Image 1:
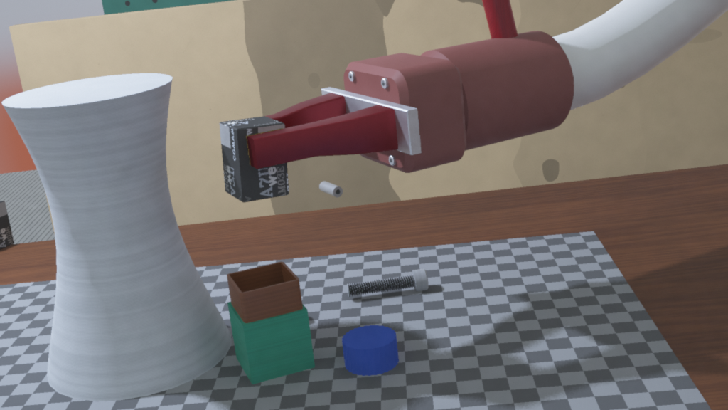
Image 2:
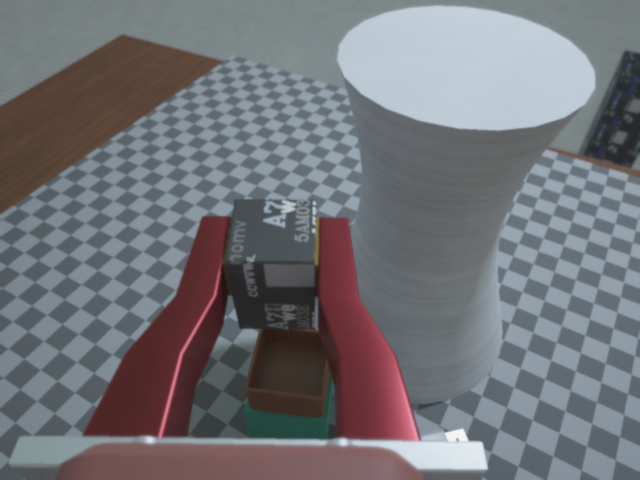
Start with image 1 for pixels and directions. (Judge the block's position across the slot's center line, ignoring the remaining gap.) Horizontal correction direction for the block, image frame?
left
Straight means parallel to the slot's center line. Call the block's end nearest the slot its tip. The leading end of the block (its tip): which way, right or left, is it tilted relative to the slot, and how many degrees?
Left, 4°
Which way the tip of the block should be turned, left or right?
It should be turned to the right.
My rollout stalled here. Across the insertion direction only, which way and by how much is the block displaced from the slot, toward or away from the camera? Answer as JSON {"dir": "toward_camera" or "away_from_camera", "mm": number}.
{"dir": "toward_camera", "mm": 0.8}
